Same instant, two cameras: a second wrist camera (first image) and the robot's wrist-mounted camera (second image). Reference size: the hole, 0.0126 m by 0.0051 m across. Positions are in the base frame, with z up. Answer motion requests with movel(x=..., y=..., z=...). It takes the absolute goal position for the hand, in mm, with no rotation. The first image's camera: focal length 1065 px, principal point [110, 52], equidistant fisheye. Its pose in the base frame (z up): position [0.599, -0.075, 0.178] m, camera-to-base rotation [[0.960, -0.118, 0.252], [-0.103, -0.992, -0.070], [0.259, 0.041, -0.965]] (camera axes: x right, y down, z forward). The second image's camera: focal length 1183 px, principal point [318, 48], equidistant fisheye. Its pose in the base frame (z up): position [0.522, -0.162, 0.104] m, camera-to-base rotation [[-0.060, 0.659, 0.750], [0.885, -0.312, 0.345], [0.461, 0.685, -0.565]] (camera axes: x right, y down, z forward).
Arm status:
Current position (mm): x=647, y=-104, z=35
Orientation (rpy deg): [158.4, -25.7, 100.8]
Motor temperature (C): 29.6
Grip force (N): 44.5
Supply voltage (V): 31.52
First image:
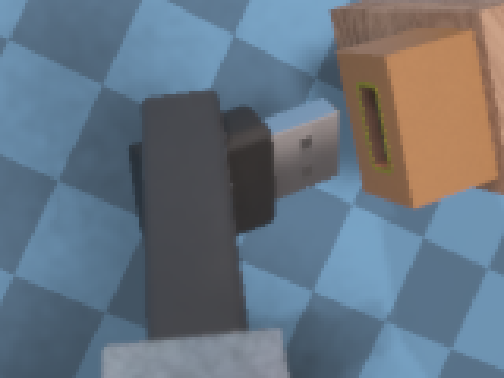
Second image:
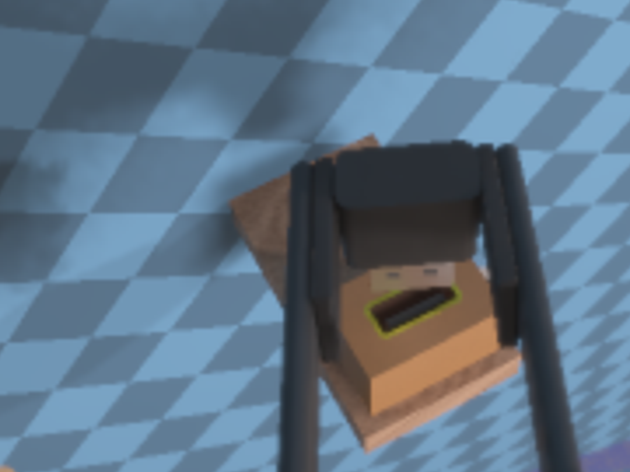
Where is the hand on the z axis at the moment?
35
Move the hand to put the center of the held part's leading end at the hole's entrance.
movel(x=654, y=-103, z=36)
